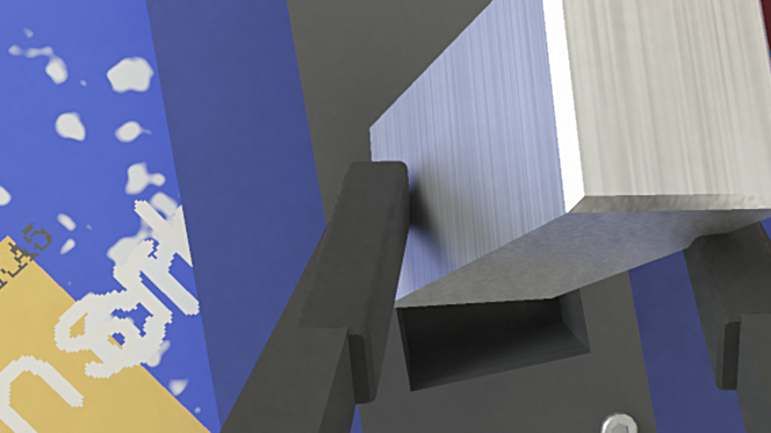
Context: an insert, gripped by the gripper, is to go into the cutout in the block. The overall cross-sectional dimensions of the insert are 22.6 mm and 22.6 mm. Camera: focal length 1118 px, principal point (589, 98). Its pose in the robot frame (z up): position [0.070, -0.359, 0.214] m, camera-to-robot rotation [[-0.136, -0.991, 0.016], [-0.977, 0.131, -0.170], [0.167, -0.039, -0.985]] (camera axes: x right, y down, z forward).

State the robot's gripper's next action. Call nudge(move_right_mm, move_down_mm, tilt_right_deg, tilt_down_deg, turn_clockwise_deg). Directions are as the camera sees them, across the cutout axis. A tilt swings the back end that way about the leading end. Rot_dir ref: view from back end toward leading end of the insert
nudge(4.5, 10.2, -17, 16, -8)

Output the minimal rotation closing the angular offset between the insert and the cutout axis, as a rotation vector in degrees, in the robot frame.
[-19, -13, 0]

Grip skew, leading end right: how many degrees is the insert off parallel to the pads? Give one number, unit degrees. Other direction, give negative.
-24

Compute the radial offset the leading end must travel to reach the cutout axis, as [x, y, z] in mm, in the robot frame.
[-10.7, -3.1, 0.0]
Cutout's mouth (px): (486, 281)
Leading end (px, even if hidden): (458, 216)
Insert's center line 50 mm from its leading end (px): (644, 98)
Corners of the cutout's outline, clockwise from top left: (378, 208), (559, 174), (590, 352), (410, 391)
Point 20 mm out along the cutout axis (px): (498, 301)
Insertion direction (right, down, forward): [-0.17, 0.04, 0.99]
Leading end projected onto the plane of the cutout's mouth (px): (453, 209)
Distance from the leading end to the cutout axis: 11 mm
